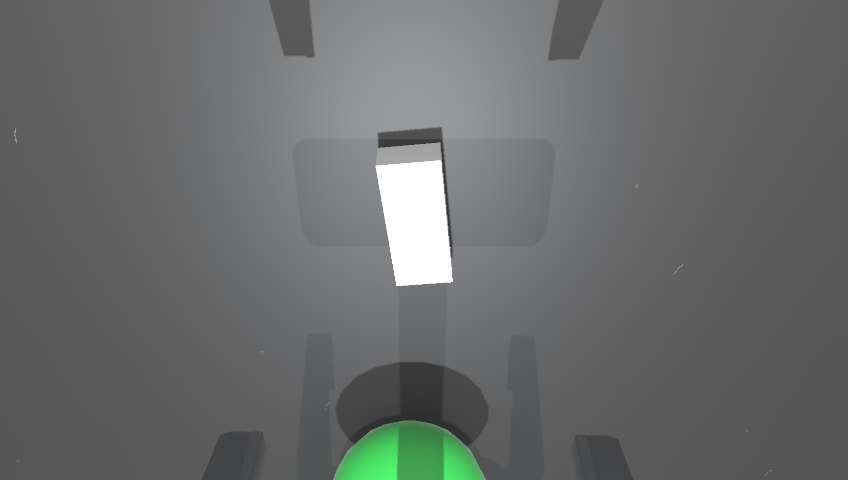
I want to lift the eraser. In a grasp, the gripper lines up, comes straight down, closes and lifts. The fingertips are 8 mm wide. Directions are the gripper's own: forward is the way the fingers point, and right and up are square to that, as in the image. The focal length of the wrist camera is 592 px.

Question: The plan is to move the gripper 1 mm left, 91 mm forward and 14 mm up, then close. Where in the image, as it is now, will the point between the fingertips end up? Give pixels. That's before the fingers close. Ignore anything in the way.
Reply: (418, 165)

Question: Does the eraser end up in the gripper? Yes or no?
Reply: Yes
